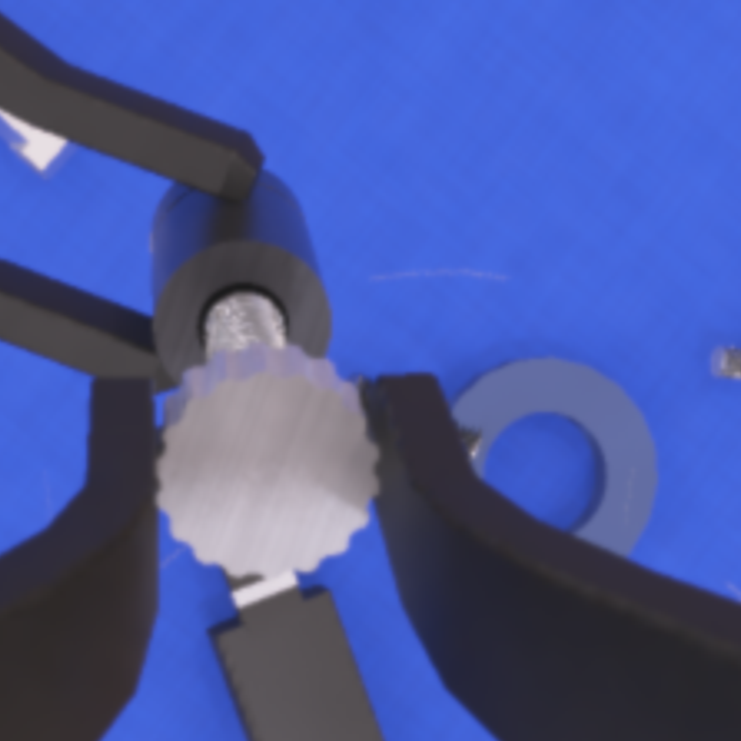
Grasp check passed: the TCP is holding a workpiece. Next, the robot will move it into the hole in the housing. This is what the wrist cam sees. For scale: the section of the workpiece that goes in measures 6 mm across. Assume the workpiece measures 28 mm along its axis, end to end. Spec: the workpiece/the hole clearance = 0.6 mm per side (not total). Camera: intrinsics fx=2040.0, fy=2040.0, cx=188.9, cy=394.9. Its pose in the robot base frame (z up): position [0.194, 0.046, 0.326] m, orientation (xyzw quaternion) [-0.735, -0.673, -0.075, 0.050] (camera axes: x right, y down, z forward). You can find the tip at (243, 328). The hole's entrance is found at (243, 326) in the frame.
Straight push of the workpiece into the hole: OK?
Yes. It's lined up and straight, so push it straight in.
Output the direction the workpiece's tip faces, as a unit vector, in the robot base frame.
[-0.32, 0.17, -0.93]
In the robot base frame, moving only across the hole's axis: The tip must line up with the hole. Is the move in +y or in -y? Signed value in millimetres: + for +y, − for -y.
0.0
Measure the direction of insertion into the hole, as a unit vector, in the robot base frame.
[-0.32, 0.17, -0.93]
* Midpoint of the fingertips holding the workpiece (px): (261, 427)
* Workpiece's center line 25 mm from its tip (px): (264, 456)
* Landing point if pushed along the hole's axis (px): (243, 326)
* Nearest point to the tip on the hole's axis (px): (243, 328)
